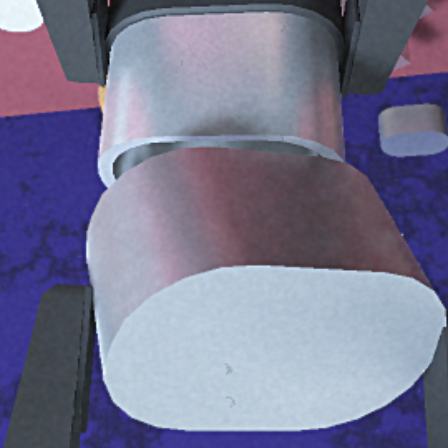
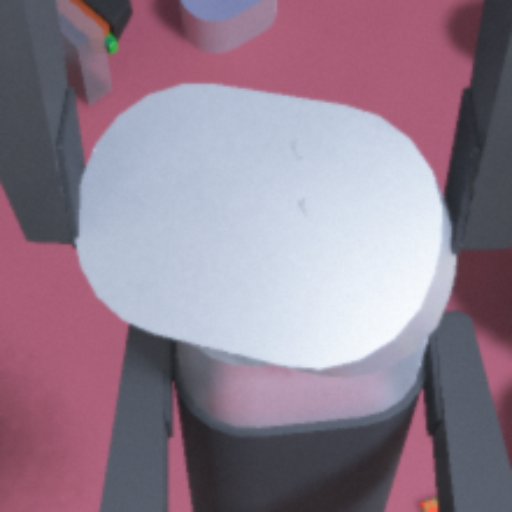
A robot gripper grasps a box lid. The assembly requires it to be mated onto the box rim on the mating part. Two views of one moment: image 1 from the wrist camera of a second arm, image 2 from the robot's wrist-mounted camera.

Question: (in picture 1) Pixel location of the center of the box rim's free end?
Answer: [219, 175]
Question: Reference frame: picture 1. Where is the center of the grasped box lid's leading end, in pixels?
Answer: [235, 232]
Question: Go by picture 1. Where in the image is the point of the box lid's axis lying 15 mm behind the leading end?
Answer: [266, 319]
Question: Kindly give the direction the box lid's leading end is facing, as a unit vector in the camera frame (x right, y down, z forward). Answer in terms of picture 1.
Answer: [-0.15, -0.55, 0.82]
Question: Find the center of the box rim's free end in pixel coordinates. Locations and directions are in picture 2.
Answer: [303, 281]
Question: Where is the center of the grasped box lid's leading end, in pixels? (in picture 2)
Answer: [287, 249]
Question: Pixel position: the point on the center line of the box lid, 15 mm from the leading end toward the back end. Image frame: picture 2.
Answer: [259, 228]
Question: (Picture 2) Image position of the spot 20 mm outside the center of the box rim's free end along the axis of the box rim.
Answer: [309, 199]
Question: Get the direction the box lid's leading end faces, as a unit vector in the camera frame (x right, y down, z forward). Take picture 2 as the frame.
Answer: [0.33, 0.17, 0.93]
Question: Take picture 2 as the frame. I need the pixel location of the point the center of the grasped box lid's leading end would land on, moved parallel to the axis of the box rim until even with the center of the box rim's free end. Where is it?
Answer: [285, 282]
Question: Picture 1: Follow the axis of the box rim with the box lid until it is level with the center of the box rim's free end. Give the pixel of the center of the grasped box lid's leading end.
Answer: [235, 176]
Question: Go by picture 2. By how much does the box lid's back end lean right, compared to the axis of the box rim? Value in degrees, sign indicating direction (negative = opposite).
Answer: -12
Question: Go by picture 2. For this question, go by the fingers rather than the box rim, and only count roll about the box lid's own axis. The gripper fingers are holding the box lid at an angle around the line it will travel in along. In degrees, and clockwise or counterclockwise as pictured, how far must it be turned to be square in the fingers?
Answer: 13 degrees, counterclockwise
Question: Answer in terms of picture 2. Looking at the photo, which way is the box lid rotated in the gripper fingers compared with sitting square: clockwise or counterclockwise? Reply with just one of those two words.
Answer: clockwise
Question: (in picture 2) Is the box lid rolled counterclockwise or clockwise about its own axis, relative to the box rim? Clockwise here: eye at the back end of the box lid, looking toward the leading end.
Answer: Clockwise
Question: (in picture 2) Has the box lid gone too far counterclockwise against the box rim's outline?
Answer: No
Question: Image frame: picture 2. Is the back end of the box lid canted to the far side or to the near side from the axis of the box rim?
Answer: Near side
